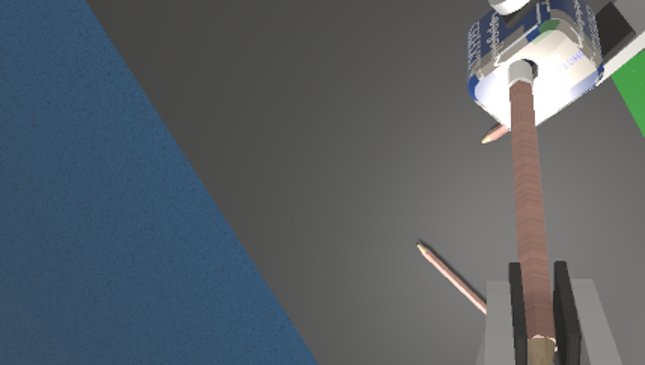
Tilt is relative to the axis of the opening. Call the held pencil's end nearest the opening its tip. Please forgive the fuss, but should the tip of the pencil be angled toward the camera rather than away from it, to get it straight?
Yes

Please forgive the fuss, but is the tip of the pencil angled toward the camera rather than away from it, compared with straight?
No

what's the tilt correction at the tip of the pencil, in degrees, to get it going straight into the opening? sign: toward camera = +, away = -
+6.7°

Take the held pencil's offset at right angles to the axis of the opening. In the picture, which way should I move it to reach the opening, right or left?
right

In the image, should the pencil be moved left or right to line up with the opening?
Right

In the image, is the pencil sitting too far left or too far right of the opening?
Left

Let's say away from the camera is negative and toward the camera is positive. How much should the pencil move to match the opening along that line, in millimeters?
-1.4 mm
